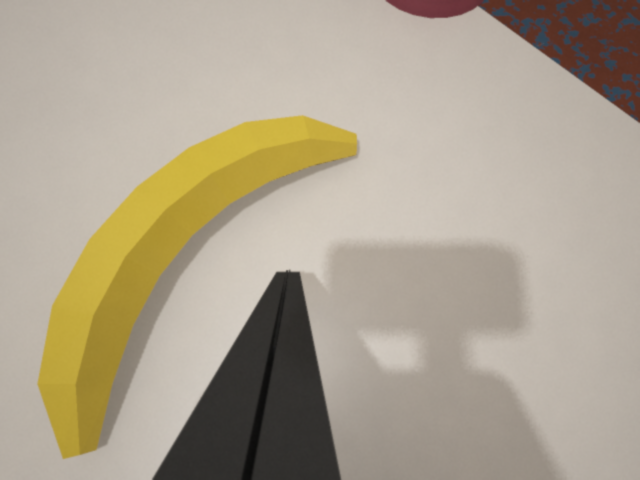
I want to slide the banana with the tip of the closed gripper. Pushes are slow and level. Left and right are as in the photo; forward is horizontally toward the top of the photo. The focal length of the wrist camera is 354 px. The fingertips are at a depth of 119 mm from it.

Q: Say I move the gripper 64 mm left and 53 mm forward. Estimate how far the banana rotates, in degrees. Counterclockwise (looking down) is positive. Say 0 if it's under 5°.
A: 33
